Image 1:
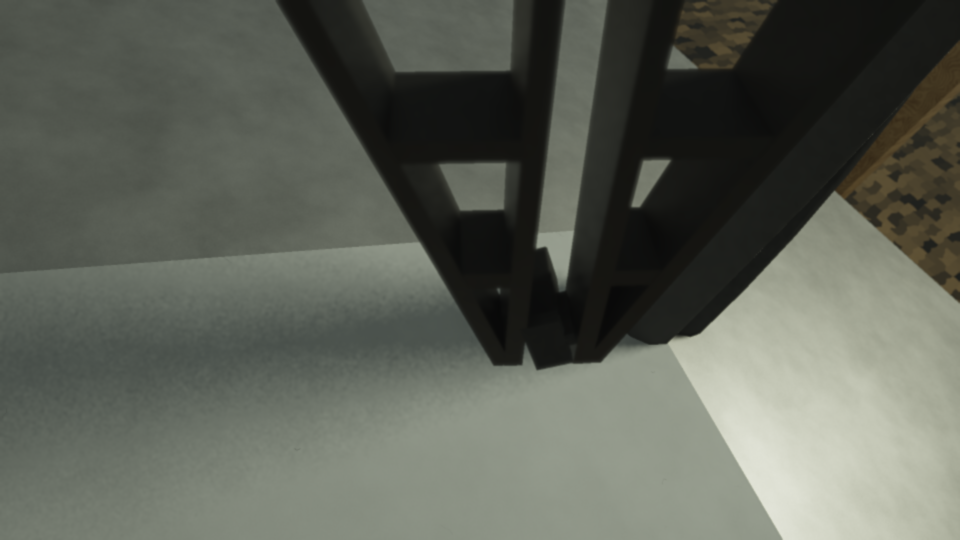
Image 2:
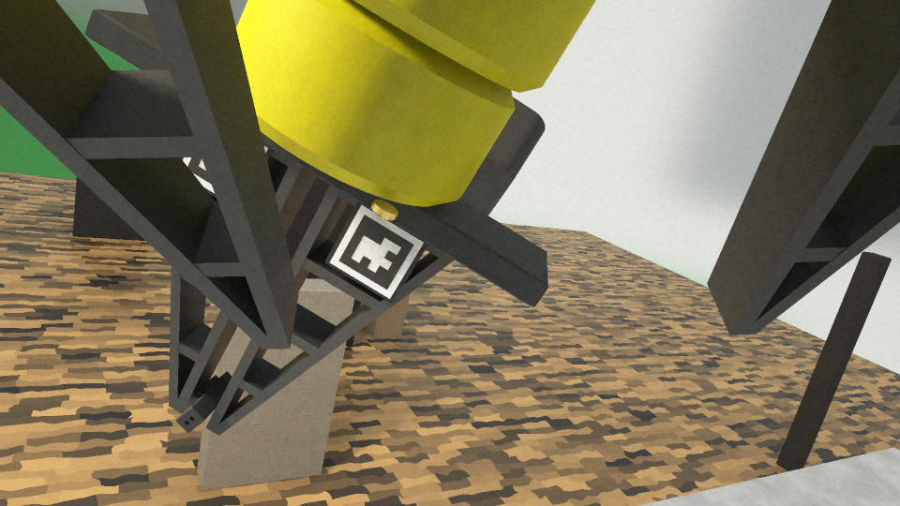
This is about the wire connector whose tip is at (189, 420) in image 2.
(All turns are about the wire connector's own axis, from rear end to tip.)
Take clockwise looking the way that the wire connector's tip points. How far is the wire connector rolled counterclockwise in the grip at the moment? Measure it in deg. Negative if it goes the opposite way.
+18
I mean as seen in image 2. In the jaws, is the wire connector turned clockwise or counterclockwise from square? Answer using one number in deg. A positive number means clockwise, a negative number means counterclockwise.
+18
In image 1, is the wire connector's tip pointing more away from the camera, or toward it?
Away
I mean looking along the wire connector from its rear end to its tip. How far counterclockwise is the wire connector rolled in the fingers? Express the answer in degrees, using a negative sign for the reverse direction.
+18
